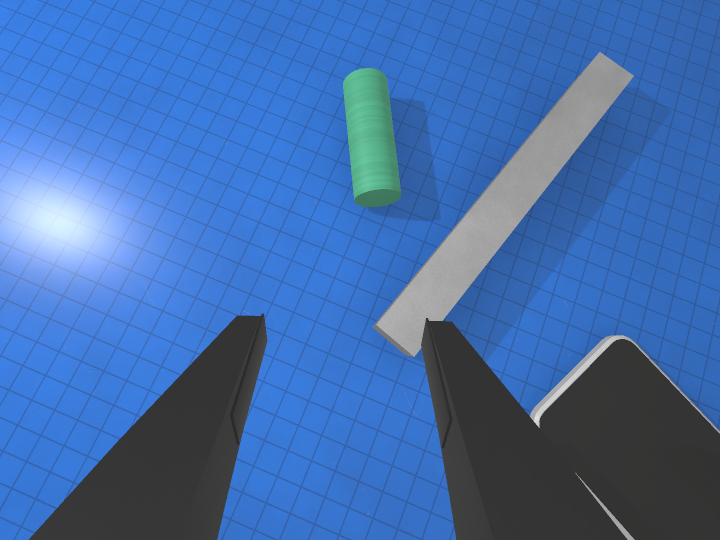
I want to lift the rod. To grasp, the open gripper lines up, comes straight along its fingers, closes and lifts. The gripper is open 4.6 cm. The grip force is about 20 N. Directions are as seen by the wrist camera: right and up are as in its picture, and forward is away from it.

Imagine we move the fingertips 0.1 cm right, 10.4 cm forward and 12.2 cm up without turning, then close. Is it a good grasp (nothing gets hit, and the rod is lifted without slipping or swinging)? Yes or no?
Yes

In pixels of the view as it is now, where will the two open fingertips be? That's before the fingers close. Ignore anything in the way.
(314, 84) and (395, 88)

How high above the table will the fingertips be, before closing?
1.9 cm
